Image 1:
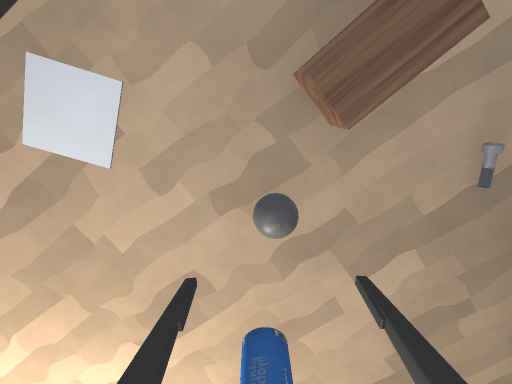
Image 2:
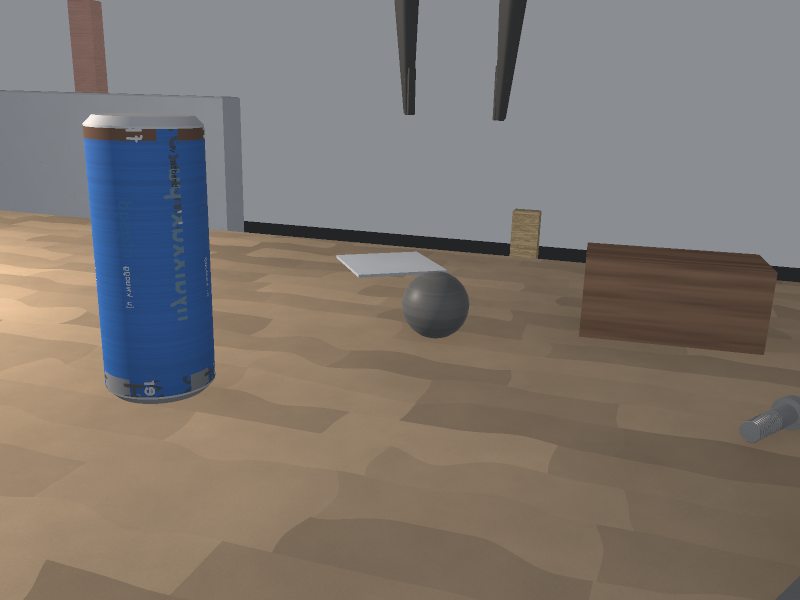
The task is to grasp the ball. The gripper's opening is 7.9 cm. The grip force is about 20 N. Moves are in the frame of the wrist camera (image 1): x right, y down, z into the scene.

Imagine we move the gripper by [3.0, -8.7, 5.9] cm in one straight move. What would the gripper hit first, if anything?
Nothing

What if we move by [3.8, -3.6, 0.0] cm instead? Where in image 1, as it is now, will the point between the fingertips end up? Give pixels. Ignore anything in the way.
[352, 207]

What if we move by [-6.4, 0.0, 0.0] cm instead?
[148, 280]
